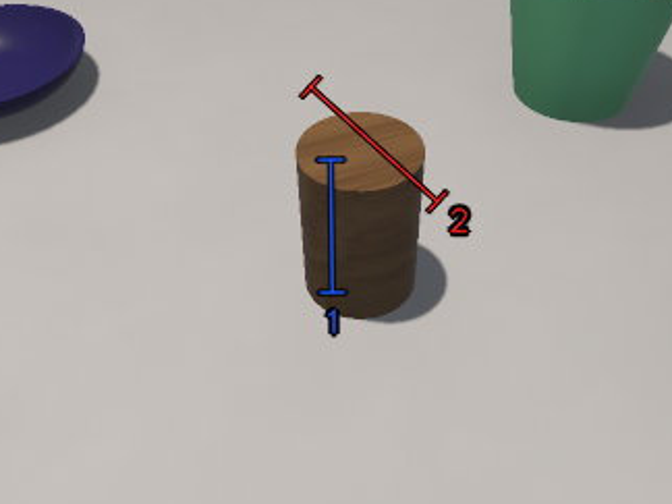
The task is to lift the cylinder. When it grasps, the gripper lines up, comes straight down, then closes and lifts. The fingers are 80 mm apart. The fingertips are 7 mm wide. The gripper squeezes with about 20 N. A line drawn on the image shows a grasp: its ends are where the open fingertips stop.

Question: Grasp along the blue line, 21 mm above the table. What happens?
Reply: It's held firmly, and lifts cleanly.
